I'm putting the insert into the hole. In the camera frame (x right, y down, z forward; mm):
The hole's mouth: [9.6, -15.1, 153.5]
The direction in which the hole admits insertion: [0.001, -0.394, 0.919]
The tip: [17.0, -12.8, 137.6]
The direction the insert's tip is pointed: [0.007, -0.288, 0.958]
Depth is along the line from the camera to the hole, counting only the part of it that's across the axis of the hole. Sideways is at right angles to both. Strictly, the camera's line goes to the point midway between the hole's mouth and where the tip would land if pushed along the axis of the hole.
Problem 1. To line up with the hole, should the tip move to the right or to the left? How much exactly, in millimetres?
8.3 mm left

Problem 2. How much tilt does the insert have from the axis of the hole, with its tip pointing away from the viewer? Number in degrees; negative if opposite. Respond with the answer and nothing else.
+6

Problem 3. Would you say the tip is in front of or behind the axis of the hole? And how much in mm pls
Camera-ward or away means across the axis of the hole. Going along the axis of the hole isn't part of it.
1.9 mm in front
